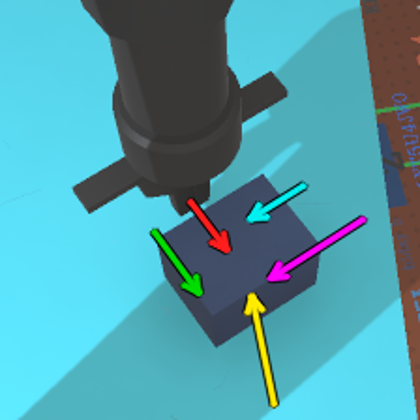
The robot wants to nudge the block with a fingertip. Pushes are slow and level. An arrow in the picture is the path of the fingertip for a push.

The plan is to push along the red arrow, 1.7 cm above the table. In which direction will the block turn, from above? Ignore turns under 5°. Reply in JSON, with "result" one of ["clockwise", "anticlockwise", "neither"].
{"result": "neither"}

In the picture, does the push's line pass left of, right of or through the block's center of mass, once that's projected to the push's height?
Through it

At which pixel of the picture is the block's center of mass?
(239, 261)
